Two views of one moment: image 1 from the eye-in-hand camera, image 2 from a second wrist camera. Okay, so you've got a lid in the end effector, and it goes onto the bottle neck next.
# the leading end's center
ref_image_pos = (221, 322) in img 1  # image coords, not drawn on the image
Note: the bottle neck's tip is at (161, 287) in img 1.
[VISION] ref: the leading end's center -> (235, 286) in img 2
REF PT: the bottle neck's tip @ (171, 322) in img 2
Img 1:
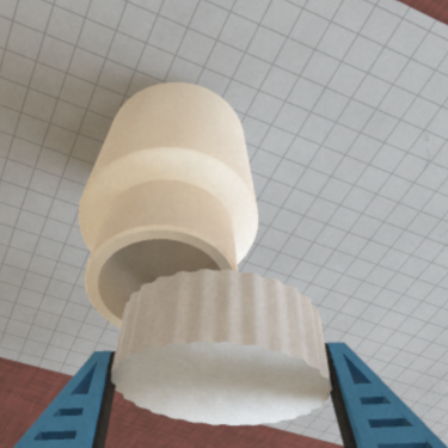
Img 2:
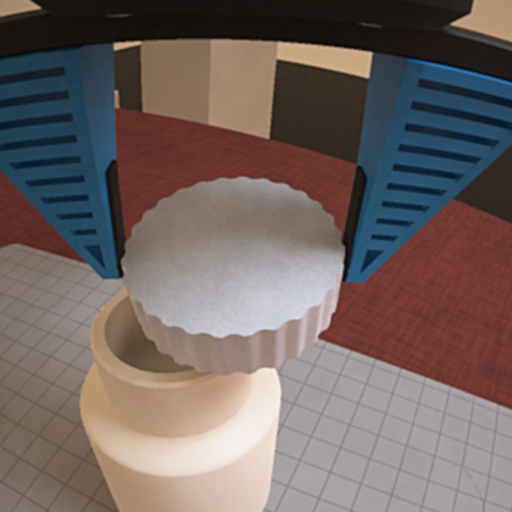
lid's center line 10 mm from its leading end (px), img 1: (220, 371)
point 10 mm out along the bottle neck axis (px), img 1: (157, 324)
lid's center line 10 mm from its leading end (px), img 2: (232, 255)
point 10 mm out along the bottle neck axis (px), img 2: (168, 288)
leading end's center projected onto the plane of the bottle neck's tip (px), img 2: (234, 321)
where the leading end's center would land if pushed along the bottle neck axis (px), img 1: (219, 284)
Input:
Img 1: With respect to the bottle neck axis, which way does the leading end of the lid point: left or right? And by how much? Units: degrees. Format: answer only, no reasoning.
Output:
right, 3 degrees
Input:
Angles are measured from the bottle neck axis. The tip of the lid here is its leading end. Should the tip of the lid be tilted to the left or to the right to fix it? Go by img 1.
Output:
The tip should be tilted to the left.
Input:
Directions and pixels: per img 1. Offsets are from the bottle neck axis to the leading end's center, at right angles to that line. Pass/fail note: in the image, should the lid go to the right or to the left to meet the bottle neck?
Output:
To the left
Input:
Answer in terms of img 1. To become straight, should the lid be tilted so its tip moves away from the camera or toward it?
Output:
It should be tilted so its tip moves away from the camera.
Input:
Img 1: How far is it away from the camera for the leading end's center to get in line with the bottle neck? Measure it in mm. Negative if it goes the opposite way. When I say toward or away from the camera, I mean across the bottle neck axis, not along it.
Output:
1.4
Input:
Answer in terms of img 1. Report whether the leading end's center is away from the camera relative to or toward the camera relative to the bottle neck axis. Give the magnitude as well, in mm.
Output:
toward, 1.4 mm
